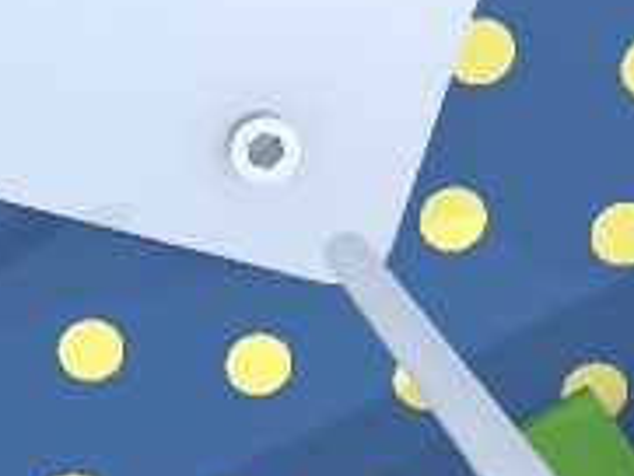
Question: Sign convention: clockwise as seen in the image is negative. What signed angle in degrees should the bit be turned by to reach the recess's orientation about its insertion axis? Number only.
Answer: -14
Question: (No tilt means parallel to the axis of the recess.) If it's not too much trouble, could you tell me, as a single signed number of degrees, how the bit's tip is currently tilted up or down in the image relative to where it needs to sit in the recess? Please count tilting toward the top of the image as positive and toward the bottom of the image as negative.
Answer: +5°
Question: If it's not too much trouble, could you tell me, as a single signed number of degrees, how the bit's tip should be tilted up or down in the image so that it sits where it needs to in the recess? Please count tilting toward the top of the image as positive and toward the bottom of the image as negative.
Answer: -5°
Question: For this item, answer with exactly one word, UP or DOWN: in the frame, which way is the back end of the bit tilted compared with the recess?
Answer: DOWN
